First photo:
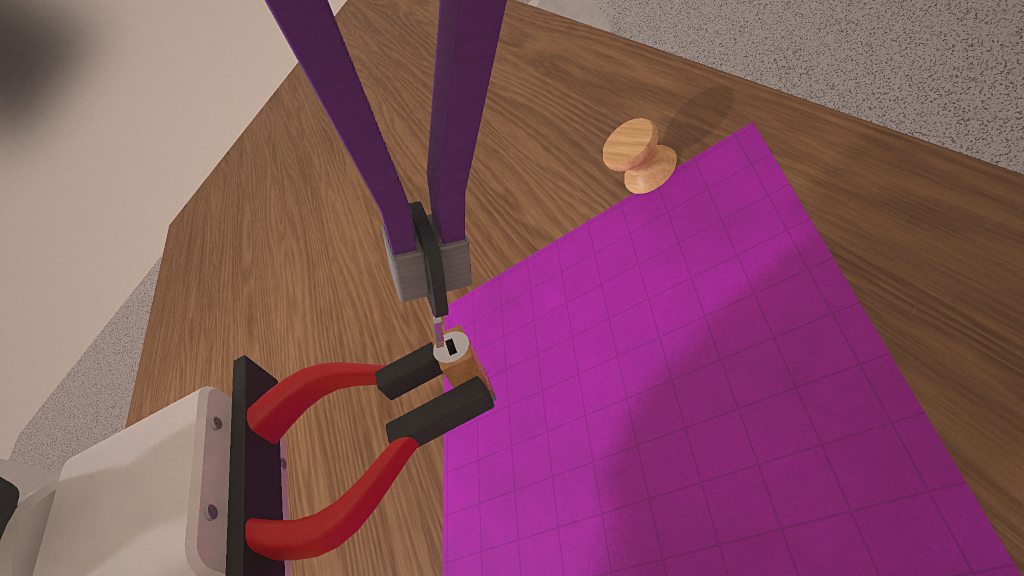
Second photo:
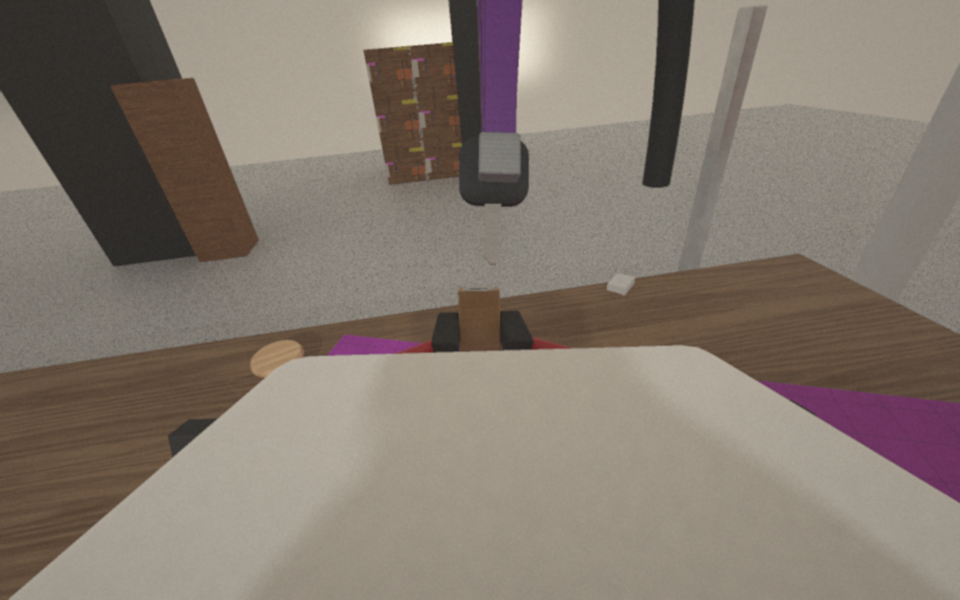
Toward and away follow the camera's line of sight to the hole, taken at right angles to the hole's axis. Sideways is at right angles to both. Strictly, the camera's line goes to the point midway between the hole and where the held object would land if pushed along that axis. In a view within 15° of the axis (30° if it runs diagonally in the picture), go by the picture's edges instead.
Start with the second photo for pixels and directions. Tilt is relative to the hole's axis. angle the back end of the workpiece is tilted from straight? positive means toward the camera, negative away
-16°
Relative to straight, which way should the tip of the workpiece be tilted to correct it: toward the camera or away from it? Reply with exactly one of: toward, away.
away
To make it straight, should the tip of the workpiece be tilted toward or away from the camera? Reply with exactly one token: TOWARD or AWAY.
AWAY
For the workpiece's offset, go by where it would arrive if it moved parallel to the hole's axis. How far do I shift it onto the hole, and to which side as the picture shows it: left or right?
5.5 mm to the left
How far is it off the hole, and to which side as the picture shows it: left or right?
5.5 mm to the right
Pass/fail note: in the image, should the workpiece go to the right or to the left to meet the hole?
To the left
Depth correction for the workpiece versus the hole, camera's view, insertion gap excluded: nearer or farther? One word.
farther
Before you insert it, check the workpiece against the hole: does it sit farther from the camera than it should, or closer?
Closer
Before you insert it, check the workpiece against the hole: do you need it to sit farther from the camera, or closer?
Farther
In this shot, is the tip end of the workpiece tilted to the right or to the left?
It's tilted to the left.
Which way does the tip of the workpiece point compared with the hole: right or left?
Left
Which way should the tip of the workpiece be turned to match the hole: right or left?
Right
